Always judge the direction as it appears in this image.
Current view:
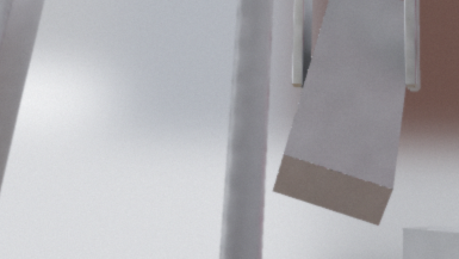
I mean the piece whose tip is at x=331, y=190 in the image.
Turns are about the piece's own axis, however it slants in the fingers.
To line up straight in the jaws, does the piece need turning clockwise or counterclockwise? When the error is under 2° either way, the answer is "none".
counterclockwise
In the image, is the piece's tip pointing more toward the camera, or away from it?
toward
